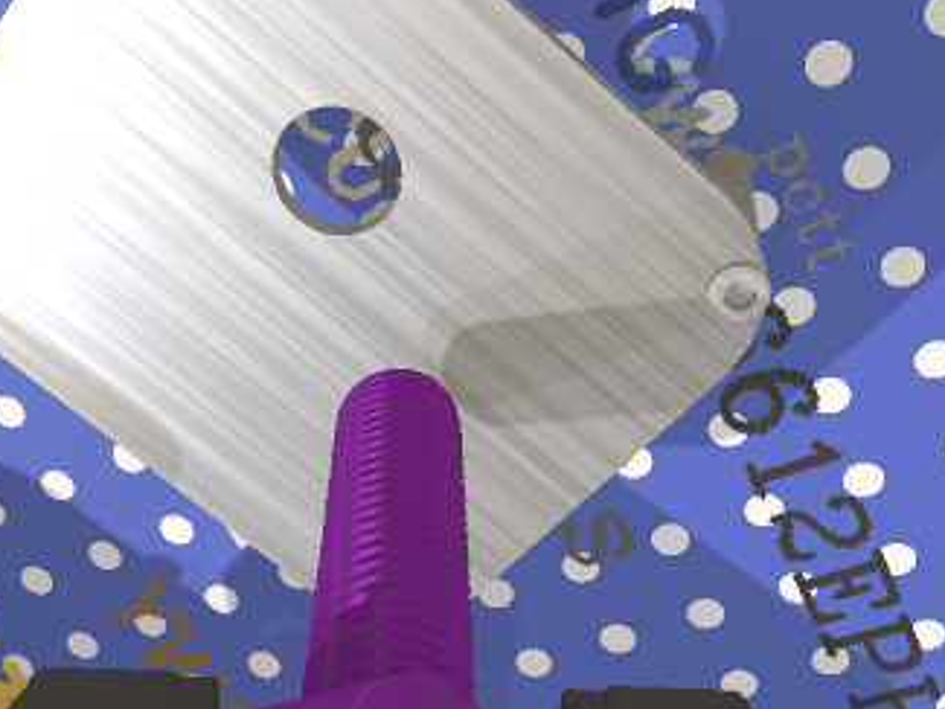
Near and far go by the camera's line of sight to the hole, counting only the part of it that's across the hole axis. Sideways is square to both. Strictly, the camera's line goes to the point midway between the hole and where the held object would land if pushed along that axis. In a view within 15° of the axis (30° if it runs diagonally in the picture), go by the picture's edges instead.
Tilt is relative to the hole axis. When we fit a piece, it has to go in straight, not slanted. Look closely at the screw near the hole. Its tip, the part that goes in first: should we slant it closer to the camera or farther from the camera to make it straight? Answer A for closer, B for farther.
A
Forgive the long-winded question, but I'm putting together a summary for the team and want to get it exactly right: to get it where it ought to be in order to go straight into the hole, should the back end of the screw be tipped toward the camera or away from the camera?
Away
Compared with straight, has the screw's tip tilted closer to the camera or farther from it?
Farther from the camera.
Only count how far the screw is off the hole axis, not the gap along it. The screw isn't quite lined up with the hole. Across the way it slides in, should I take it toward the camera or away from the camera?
toward
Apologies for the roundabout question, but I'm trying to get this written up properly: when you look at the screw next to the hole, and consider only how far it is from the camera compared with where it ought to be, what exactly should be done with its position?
Move it closer to the camera
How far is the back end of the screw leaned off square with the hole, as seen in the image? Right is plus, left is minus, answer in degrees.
7°
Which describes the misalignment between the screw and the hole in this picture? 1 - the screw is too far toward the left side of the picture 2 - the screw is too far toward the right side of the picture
2
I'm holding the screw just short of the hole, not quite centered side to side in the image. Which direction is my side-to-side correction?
Leftward.
